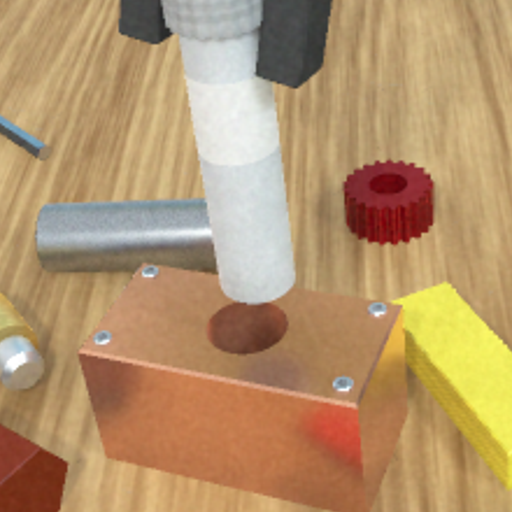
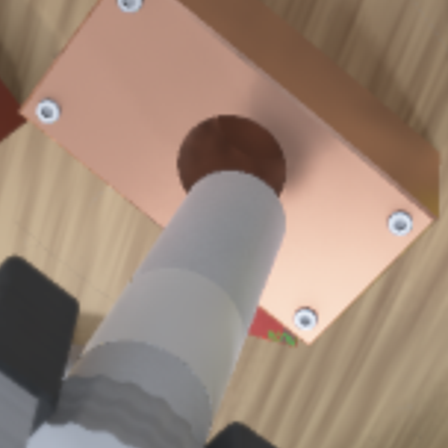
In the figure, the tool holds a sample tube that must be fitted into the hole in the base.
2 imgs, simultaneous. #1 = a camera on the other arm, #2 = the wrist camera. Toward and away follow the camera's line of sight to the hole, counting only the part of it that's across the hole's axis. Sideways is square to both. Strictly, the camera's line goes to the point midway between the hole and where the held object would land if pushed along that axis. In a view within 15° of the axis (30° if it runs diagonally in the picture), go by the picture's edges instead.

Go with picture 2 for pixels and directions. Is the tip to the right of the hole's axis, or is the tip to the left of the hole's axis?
right
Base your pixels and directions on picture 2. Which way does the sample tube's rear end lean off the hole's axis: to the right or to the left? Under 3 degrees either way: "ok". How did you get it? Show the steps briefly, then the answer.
Tip at (234, 218)
50 mm back along its center line: (165, 352)
If it were straight, that would be at (165, 352)
The difference has a component of 0.1 px to the left
At about 7.0 px/mm, that's 0.1 / 7.0 = 0.0 mm
Its rear end leans asin(0.0 / 50) = 0° that way
Final answer: ok
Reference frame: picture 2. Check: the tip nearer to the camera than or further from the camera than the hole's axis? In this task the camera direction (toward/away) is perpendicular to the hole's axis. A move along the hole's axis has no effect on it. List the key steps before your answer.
Picture 2: tip at (234, 218), hole at (231, 168)
Picture 1: tip at (258, 282), hole at (247, 326)
Let g be the gap along the axis, d the offset away from picture 2's camera, and s the offset to the right in picture 2
s ≈ 5.4 mm
In picture 2 it looks 7.8 mm out along the axis: 0.39 g + 0.92 d - 0.03 s = 7.8
In picture 1 it looks 11.0 mm out along the axis: 0.76 g - 0.62 d - 0.19 s = 11.0
Solving: g = 17.0 mm, d = 1.4 mm
Final answer: further
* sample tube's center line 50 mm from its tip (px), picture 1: (234, 117)
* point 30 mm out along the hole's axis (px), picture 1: (233, 238)
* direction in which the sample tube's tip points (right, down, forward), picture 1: [0.12, 0.81, 0.58]
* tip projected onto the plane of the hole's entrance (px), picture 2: (251, 187)
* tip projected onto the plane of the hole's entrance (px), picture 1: (265, 330)
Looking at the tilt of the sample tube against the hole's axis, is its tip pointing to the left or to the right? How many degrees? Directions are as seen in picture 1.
0 degrees
